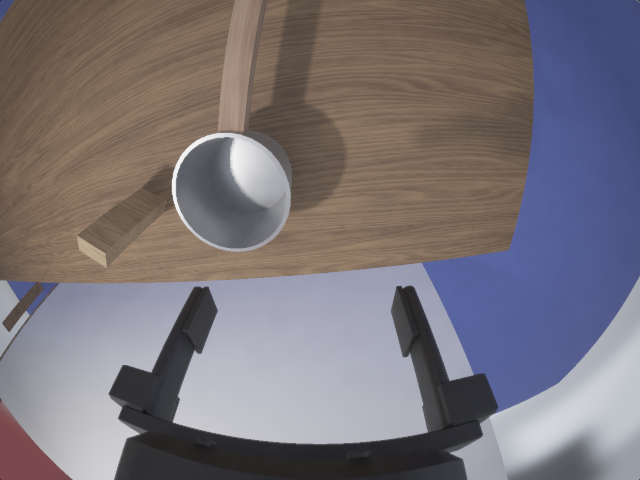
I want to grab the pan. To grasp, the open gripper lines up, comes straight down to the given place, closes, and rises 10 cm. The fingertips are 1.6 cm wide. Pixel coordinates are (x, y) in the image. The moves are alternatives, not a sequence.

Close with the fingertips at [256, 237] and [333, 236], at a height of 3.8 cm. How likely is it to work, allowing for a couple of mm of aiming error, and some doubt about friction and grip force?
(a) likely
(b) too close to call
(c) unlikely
c

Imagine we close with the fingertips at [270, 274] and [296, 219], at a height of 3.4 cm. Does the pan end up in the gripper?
No.

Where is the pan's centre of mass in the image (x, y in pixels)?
[240, 173]

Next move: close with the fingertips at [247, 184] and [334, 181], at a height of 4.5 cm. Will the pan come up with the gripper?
Yes.

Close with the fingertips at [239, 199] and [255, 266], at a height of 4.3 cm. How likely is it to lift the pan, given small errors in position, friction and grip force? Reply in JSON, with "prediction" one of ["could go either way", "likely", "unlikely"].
{"prediction": "likely"}

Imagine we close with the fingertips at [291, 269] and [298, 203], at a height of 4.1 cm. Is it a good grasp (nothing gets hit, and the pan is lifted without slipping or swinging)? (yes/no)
no

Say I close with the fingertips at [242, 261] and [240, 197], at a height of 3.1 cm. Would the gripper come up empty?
No.

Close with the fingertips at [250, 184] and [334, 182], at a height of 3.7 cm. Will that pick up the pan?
Yes

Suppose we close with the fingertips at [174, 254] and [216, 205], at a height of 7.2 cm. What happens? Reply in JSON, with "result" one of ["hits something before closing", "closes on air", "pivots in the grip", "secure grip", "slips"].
{"result": "closes on air"}

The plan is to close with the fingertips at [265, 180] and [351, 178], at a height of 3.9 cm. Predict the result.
It's held firmly, and lifts cleanly.
